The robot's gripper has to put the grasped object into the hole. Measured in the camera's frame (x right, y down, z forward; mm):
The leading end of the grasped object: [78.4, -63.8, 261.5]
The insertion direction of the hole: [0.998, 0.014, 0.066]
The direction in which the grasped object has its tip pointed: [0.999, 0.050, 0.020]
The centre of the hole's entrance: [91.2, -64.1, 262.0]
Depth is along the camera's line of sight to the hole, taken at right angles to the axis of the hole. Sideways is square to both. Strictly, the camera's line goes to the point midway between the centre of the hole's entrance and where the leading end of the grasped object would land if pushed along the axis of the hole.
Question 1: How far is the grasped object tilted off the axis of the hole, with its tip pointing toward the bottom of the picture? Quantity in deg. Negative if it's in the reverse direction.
+1.3

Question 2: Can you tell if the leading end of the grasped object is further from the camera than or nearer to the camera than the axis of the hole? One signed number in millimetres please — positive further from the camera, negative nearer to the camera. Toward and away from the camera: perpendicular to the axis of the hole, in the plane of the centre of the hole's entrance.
+0.2

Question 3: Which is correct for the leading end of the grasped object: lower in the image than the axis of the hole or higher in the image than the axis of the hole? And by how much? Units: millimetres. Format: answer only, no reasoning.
Lower, 0.5 mm

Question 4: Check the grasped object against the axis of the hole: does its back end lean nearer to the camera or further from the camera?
Further
